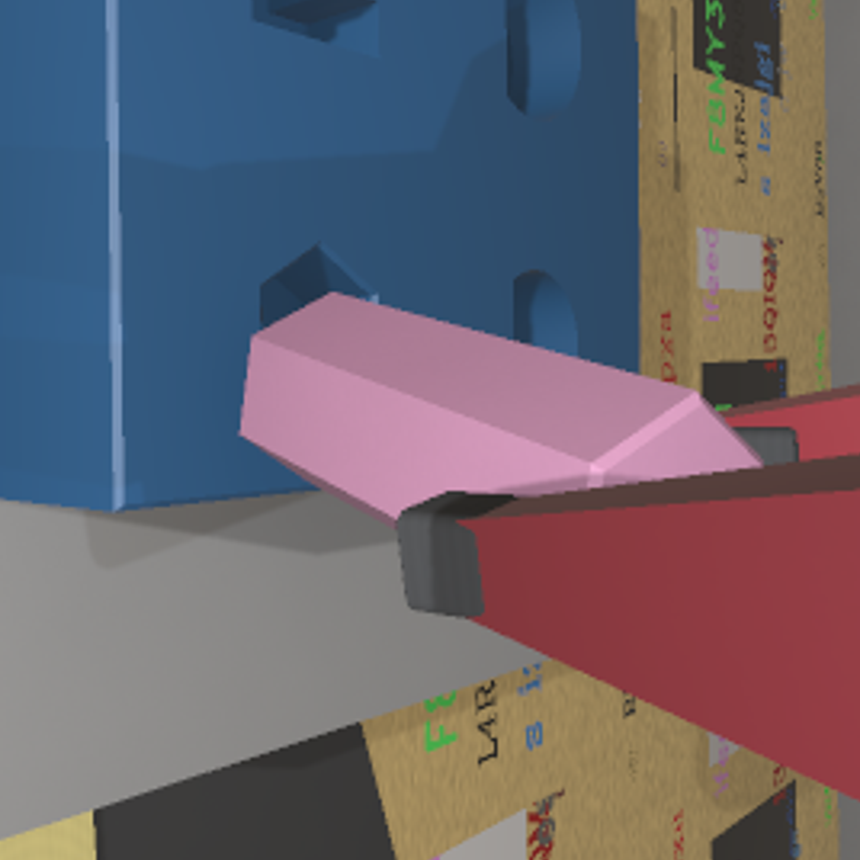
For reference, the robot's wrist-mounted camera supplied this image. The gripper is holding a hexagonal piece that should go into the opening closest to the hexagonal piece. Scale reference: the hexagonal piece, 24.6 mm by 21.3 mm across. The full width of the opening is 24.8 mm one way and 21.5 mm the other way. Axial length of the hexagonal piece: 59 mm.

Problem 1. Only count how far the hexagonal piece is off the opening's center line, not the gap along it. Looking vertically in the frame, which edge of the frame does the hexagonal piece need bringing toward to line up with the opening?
The top edge
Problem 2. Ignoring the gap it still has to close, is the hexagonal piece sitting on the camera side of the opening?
Yes
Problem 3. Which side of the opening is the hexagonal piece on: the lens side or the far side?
the lens side
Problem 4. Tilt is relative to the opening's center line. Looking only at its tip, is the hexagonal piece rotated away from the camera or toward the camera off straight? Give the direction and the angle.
Away from the camera, 15°
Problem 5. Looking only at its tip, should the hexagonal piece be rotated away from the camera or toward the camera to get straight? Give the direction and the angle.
Toward the camera, 15°
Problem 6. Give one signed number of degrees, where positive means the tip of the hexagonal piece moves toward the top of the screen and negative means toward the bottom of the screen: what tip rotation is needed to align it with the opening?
-12
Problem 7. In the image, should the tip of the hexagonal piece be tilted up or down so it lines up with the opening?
down
